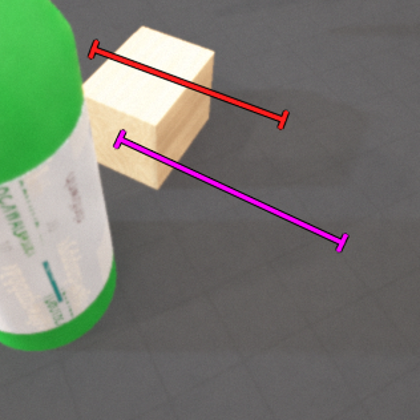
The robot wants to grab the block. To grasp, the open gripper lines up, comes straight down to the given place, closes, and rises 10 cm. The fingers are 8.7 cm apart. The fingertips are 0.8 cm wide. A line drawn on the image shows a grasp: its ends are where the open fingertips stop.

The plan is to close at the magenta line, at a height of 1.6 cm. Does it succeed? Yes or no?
No
